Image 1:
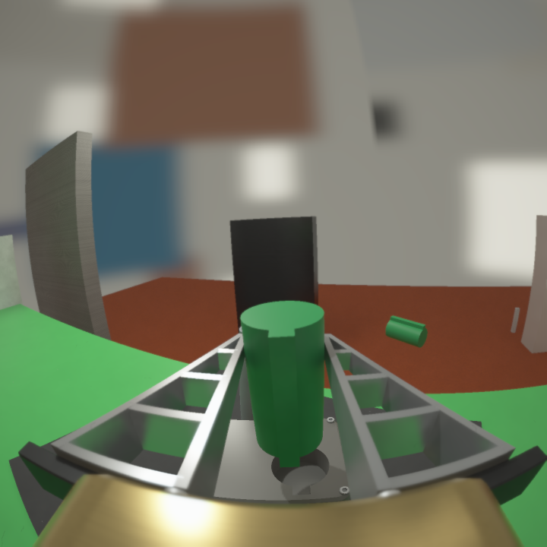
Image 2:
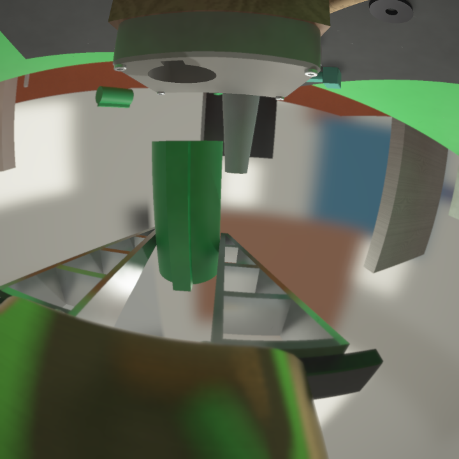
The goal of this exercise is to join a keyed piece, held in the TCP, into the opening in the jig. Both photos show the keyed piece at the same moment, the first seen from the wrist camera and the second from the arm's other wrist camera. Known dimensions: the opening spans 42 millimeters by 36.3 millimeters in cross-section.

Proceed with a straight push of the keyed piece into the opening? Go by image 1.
No. Shift the keyed piece 6 mm to the right and 6 mm further from the camera. Then slide it straight in.
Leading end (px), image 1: (289, 434)
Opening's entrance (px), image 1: (300, 465)
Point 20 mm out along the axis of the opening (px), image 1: (300, 445)
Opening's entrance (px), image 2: (182, 75)
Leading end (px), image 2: (187, 140)
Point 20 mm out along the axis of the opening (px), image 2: (179, 110)
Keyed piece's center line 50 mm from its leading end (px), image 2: (187, 234)
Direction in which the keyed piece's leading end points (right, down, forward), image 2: [0.04, -0.94, -0.33]
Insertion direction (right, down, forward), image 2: [0.06, -0.94, -0.33]
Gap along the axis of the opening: 36 mm
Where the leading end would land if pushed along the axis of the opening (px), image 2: (191, 71)
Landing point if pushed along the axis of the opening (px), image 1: (290, 472)

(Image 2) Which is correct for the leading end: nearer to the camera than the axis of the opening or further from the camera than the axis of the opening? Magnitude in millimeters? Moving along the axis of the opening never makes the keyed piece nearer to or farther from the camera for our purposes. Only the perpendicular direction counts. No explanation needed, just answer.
Nearer, 7 mm

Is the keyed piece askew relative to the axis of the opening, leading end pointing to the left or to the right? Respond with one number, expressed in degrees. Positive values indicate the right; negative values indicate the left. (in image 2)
-1
